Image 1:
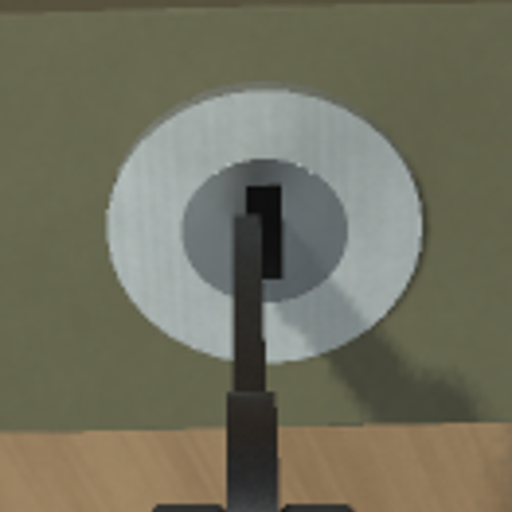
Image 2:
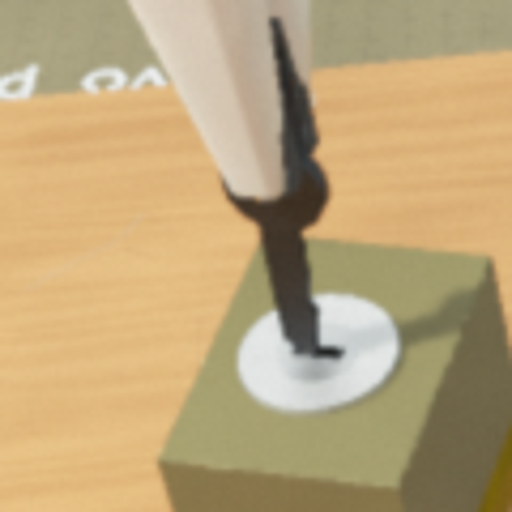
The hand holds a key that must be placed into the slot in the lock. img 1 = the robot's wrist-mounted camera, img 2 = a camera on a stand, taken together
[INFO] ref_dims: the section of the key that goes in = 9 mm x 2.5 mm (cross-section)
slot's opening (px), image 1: (264, 232)
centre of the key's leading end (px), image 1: (245, 241)
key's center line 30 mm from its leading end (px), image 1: (250, 446)
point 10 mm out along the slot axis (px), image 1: (265, 289)
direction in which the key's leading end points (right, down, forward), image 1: [-0.03, -0.56, 0.83]
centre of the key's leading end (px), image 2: (311, 349)
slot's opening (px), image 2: (318, 351)
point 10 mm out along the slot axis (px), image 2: (308, 311)
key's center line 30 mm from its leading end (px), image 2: (284, 224)
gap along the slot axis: 2.3 mm
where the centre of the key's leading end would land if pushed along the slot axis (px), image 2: (313, 358)
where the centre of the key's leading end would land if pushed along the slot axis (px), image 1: (245, 229)
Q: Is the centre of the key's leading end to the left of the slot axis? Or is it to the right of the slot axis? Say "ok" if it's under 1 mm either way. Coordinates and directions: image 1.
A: left
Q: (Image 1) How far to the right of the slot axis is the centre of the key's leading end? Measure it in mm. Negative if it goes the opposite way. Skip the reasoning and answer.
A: -1.7
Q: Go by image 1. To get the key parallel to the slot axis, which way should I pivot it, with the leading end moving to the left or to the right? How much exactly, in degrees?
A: right, 1°
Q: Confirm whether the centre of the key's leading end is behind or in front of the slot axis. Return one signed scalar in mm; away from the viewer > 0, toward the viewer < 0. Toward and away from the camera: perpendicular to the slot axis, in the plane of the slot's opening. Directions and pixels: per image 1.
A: -0.3
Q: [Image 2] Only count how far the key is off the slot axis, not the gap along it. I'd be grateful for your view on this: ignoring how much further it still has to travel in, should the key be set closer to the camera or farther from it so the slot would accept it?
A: farther
